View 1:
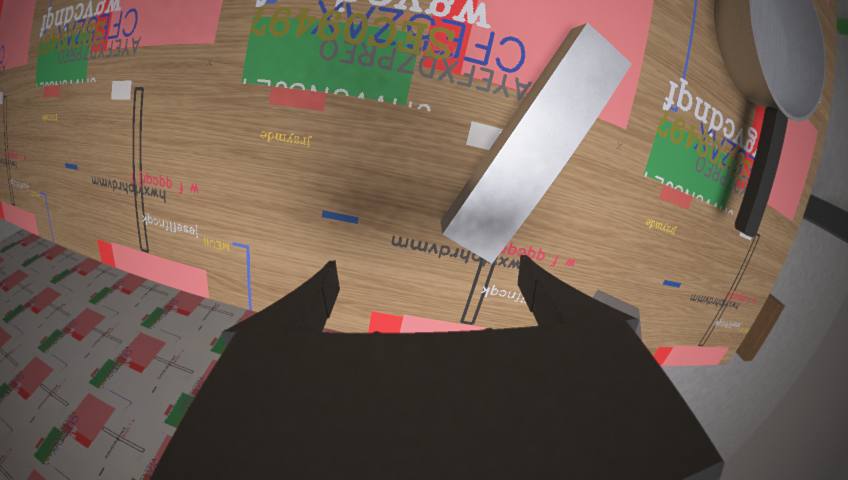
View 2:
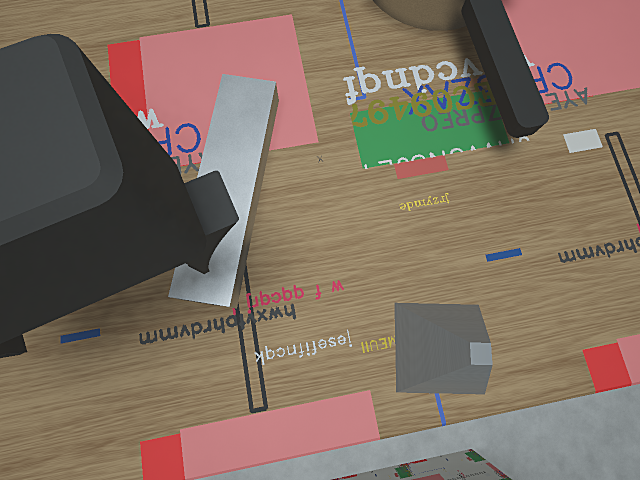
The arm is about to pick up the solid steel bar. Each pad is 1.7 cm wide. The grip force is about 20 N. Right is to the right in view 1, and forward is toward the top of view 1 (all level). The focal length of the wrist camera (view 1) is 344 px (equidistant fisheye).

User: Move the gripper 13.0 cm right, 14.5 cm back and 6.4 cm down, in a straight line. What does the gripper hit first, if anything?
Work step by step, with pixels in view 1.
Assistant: Path of the gripper's tip: (428, 273) to (564, 371)
Height above the table: 7.4 cm to 1.0 cm
After 14.1 cm, a finger hits the pyramid at (591, 355).
Answer: The pyramid
